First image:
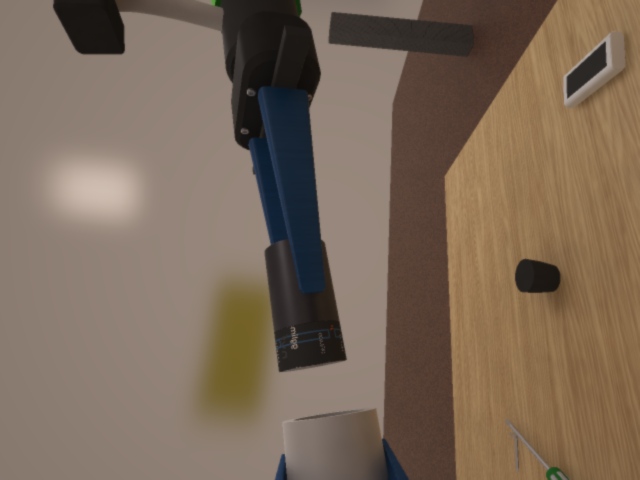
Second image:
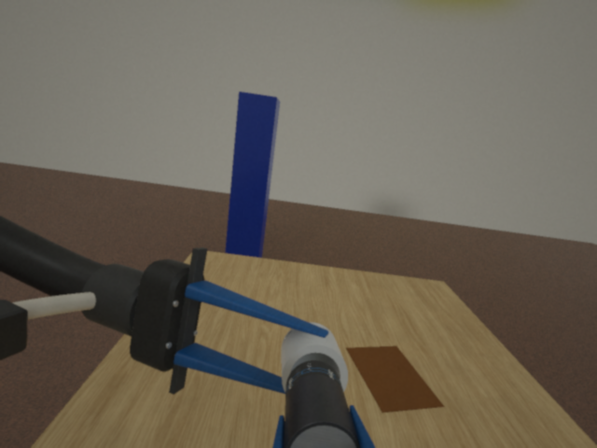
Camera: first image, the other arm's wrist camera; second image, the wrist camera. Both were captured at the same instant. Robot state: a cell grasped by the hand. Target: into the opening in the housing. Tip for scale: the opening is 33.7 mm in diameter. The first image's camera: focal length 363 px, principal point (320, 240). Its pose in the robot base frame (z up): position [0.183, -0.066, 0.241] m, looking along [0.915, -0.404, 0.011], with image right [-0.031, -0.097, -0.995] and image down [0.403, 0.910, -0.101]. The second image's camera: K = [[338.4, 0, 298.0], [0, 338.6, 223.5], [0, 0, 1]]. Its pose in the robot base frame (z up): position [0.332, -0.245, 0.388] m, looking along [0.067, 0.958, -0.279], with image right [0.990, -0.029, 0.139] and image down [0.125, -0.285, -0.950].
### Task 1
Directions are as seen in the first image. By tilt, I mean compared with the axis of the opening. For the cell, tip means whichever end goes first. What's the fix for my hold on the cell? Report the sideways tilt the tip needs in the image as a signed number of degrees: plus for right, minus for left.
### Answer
-2°
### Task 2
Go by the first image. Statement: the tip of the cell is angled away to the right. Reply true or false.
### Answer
true
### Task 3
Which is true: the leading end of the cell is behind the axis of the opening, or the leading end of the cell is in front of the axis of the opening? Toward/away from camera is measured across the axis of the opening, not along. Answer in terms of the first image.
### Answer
In front
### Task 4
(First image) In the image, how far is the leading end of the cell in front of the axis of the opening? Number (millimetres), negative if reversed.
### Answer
4.3
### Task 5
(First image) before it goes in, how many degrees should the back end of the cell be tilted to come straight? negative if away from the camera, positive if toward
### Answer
-3°
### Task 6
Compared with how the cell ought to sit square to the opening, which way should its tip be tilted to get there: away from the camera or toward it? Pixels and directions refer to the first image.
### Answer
Toward it
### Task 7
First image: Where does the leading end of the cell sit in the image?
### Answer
(313, 366)
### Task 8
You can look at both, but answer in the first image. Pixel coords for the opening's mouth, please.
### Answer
(329, 414)
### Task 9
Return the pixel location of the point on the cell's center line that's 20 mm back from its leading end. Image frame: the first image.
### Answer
(306, 324)
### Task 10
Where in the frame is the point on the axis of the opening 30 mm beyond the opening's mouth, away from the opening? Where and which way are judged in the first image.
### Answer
(320, 348)
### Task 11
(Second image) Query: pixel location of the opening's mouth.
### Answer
(315, 377)
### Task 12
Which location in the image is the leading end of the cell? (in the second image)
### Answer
(313, 387)
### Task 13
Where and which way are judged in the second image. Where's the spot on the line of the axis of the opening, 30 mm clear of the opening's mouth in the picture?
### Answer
(320, 404)
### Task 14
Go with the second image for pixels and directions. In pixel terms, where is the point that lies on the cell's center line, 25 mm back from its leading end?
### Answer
(316, 411)
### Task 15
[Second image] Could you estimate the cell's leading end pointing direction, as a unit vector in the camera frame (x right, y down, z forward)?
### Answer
[-0.02, -0.02, 1.00]
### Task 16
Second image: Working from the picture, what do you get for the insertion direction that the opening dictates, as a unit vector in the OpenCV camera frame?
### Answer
[-0.06, -0.06, 1.00]
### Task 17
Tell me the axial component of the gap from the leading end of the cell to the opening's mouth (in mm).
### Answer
21.8
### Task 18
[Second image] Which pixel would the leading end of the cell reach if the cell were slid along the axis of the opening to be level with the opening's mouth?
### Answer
(310, 369)
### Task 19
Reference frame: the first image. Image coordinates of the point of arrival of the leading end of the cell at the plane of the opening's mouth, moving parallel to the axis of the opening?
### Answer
(319, 416)
